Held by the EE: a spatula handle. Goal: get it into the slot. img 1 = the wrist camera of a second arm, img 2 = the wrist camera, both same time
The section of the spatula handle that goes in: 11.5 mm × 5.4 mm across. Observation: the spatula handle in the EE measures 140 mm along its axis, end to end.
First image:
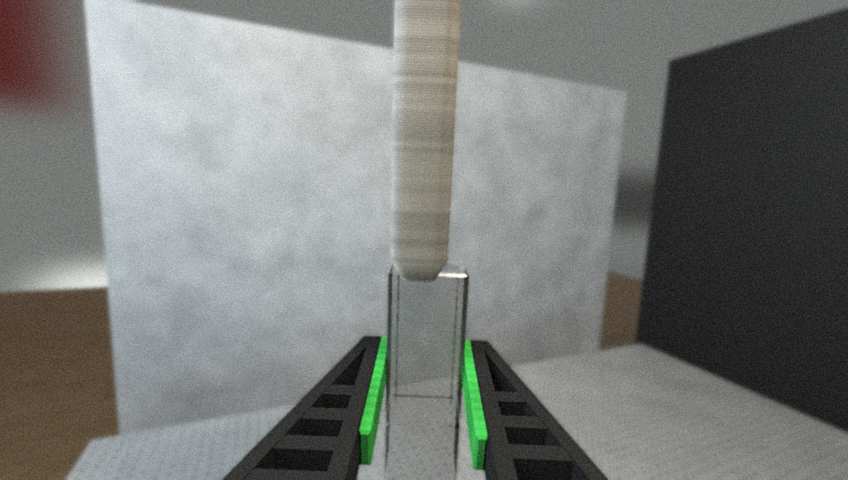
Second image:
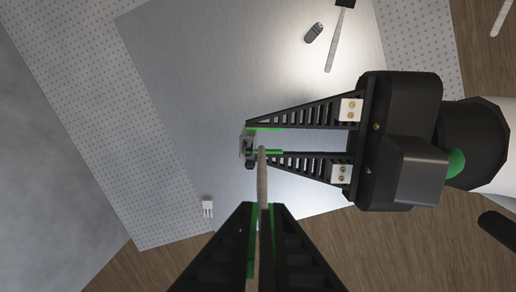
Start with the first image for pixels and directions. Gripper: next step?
Shift the spatula handle 2.1 mm to the right and 10.0 mm away from the viewer. Then guide it straight in.

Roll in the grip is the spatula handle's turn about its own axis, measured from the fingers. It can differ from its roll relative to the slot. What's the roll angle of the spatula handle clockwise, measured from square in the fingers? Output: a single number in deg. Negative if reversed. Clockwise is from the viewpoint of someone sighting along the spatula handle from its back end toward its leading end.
0.0

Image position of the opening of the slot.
[428, 266]

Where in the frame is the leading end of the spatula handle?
[418, 278]

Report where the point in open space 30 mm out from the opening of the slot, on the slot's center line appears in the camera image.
[434, 128]

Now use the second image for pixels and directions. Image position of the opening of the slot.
[247, 147]

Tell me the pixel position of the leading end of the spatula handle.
[261, 151]

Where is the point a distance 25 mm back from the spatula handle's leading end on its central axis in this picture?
[261, 163]

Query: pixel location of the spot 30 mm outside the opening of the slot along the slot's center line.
[243, 162]

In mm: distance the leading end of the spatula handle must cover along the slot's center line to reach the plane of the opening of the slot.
0.2 mm

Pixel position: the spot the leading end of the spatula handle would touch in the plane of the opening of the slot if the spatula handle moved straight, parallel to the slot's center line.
[261, 151]

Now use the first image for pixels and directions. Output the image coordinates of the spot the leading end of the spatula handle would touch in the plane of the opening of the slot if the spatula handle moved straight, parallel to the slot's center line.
[418, 279]

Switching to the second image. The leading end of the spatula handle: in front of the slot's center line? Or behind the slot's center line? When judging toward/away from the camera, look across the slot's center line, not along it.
Behind
